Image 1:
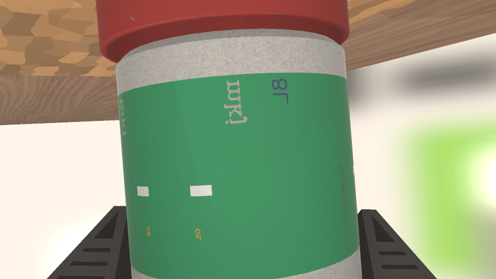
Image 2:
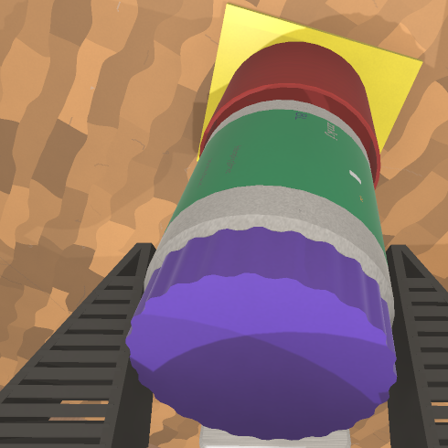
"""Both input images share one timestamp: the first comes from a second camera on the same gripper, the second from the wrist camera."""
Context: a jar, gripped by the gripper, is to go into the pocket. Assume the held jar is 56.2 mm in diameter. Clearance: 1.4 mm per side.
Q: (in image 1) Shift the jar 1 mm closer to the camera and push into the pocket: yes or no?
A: No. That move goes the wrong way. Move the jar 1 mm farther from the camera. Then slide it straight in.
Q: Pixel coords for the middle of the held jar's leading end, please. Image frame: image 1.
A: (230, 56)
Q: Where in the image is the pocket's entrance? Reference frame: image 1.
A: (226, 50)
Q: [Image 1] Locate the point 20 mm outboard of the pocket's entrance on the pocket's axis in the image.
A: (232, 128)
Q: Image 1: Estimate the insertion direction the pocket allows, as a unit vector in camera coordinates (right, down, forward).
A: [-0.08, -1.00, 0.00]
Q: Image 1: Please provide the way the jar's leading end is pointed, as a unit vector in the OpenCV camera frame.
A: [-0.08, -1.00, 0.00]
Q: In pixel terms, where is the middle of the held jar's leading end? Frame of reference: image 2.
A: (285, 175)
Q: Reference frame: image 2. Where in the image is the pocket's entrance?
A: (288, 169)
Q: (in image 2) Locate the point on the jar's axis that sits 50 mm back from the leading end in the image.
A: (269, 287)
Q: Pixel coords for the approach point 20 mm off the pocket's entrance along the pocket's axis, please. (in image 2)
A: (283, 205)
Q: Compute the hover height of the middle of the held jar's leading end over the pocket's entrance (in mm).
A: 2 mm
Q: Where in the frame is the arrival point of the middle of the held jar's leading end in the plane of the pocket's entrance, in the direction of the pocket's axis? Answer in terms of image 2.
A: (285, 172)
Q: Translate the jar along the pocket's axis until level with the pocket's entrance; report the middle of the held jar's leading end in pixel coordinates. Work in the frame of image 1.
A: (230, 49)
